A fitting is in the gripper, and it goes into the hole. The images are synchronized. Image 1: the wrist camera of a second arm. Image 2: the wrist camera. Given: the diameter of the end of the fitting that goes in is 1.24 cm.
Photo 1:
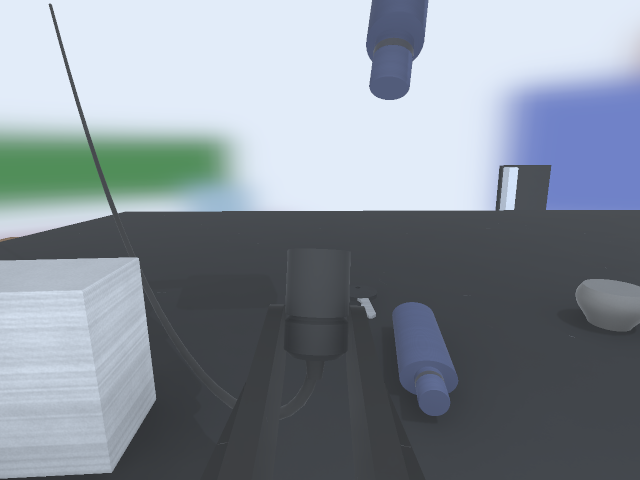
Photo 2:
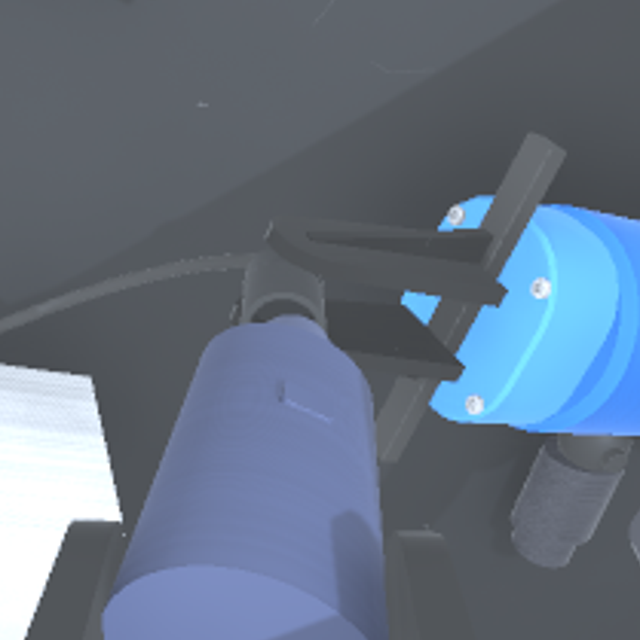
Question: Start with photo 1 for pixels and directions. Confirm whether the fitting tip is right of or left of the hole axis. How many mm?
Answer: 19.0 mm right

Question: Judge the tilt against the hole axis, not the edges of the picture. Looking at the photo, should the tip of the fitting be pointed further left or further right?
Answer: It should be pointed further right.

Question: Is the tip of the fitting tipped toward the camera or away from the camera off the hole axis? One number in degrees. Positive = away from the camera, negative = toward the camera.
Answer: -6

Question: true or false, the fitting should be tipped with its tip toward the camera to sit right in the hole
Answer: false

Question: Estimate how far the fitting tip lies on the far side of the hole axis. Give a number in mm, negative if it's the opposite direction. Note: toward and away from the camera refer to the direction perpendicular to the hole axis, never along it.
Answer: 8.7

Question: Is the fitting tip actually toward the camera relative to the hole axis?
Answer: No
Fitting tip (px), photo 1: (388, 88)
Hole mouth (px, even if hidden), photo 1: (319, 251)
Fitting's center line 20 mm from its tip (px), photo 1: (395, 33)
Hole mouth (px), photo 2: (283, 331)
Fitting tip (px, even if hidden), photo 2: (291, 352)
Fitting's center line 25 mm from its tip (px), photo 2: (282, 412)
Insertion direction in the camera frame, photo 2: [0.02, -0.43, 0.90]
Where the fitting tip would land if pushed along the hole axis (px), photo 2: (289, 234)
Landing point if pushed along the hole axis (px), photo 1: (385, 254)

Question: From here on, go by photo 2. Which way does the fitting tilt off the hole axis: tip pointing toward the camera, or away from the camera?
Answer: Away
